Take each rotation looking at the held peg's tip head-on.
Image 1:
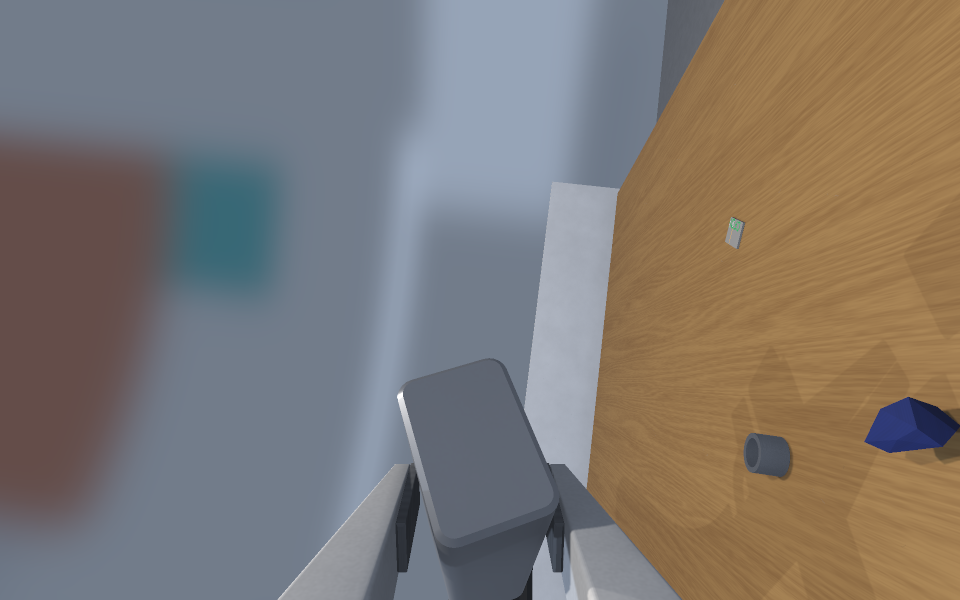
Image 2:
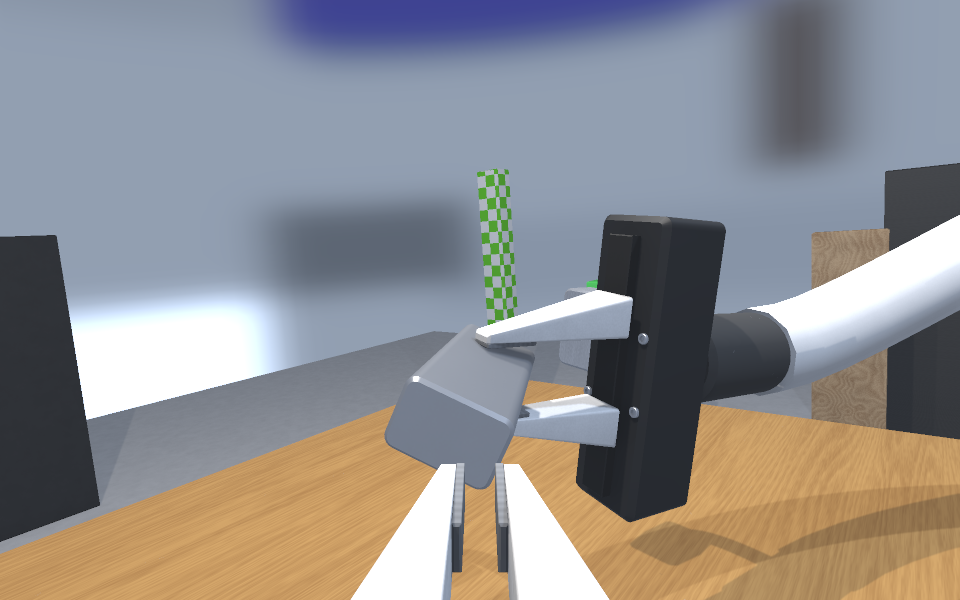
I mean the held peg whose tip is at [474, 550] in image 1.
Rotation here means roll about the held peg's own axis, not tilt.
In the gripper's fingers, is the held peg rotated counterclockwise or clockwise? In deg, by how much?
19° clockwise
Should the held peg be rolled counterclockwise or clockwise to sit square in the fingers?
counterclockwise
